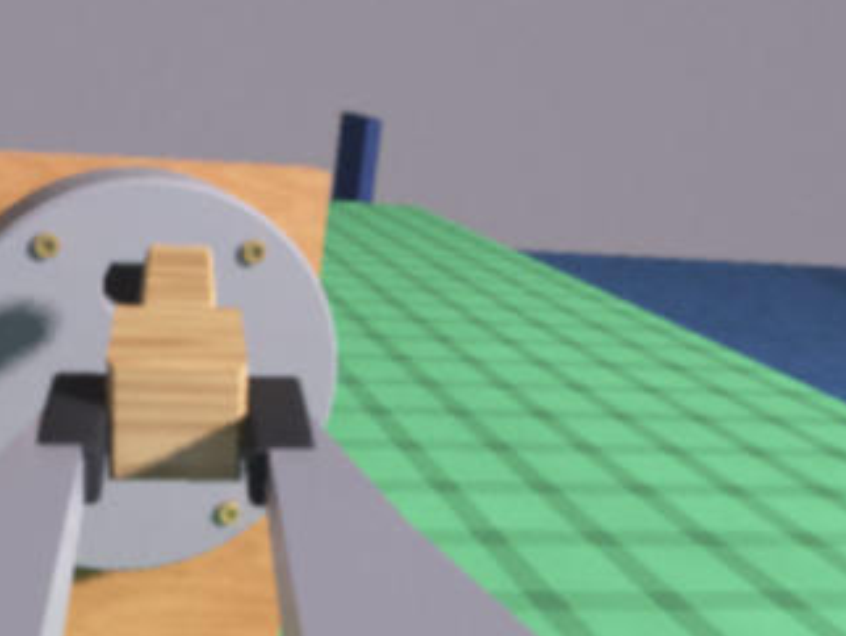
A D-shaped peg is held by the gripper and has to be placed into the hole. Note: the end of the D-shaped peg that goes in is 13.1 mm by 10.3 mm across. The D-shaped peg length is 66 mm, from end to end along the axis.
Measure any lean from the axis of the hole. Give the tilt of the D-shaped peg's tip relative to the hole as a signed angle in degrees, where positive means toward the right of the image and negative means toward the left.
+13°
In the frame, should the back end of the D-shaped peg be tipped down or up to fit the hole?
up
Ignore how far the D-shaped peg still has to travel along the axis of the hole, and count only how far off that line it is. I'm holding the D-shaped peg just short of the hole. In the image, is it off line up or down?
up
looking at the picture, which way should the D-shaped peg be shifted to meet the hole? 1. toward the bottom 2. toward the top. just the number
1
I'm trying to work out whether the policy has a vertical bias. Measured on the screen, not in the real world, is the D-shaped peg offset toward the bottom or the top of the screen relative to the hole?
Top
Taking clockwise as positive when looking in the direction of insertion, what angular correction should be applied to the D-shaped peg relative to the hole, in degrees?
4°
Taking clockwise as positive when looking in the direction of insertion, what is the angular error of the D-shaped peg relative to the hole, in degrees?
-4°
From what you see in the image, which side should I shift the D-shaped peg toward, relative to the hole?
The left
